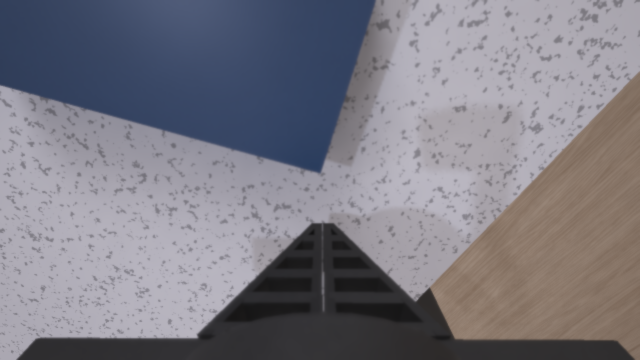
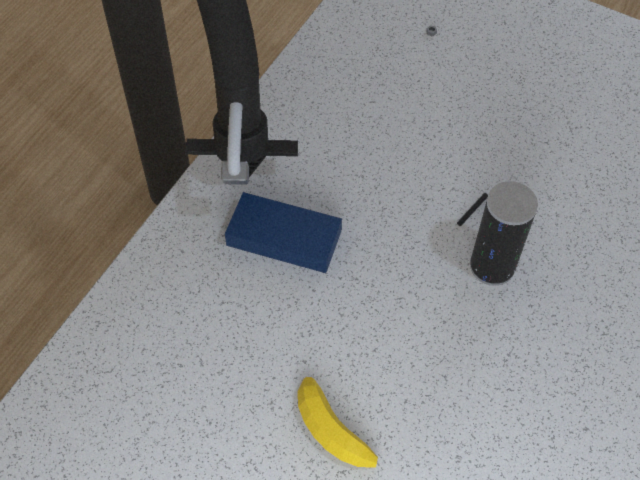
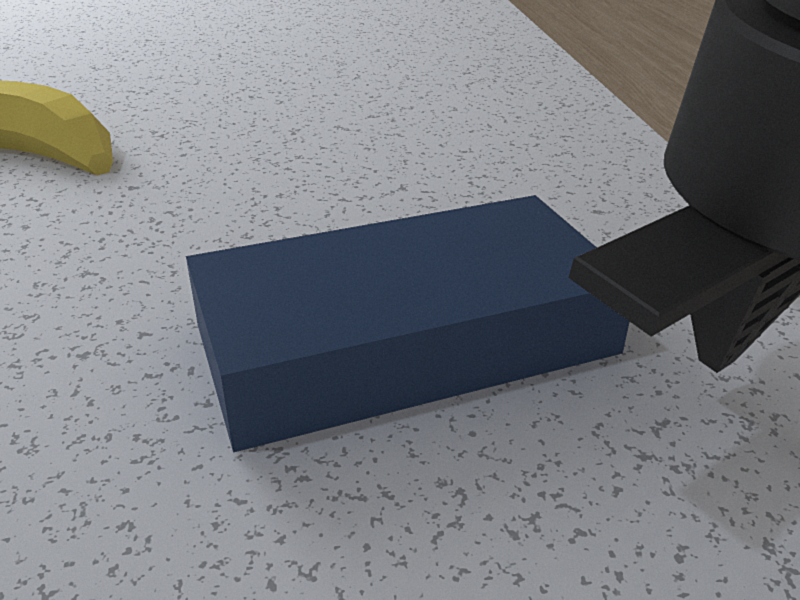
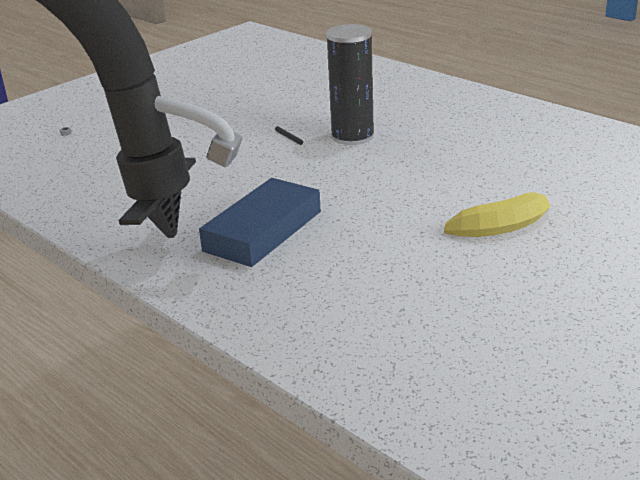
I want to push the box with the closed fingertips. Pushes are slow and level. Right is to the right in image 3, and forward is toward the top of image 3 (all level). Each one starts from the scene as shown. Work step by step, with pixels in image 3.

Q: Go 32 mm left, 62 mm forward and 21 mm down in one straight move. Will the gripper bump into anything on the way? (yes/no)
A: Path of the gripper's tip: (717, 360) to (558, 298)
Height above the table: 16 mm to -5 mm
After 27 mm, a finger hits the box at (638, 282).
Answer: yes

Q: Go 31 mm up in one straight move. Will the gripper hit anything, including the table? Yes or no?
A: Path of the gripper's tip: (717, 360) to (745, 265)
Height above the table: 16 mm to 47 mm
Nothing is in the way.
Answer: No

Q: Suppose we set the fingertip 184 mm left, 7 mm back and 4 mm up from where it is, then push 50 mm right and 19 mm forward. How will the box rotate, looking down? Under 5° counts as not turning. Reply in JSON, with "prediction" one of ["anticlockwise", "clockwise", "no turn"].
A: Center of mass: (406, 305)
Path: (52, 362) to (247, 322)
The line of the push goes through the center of mass.
That leaves almost no lever to turn it.
Answer: {"prediction": "no turn"}

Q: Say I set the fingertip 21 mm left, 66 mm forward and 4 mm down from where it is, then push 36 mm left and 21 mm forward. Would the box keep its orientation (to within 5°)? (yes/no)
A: Center of mass: (406, 305)
Path: (592, 253) to (487, 224)
Looking along the push, its line passes 66 mm right of the center of mass.
Pushing on the right turns it counterclockwise.
Answer: no

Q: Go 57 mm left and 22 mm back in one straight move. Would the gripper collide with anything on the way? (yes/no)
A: Path of the gripper's tip: (717, 360) to (527, 412)
Height above the table: 16 mm to 16 mm
Nothing is in the way.
Answer: no

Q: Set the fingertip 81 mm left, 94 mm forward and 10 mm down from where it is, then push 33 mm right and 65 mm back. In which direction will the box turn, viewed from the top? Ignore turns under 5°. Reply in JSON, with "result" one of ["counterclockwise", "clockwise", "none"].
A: Center of mass: (406, 305)
Path: (420, 229) to (526, 328)
Looking along the push, its line passes 34 mm left of the center of mass.
Pushing on the left turns it clockwise.
Answer: {"result": "clockwise"}

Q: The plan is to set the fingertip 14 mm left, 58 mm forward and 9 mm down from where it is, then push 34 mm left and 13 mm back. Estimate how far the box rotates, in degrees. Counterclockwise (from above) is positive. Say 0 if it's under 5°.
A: Center of mass: (406, 305)
Path: (614, 278) to (521, 299)
The line of the push goes through the center of mass.
That leaves almost no lever to turn it.
Answer: 0
